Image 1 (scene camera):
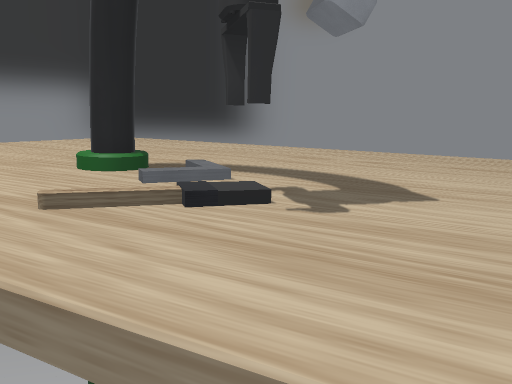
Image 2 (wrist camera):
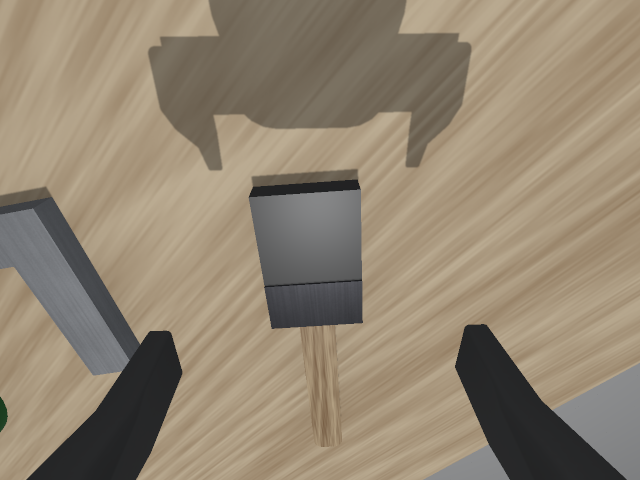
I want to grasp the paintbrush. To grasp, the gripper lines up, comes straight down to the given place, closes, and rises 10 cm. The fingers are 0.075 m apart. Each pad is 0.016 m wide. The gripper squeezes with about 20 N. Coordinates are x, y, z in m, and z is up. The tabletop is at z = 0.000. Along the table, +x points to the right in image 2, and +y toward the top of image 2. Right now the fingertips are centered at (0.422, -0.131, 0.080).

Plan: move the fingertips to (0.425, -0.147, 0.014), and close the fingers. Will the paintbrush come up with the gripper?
No
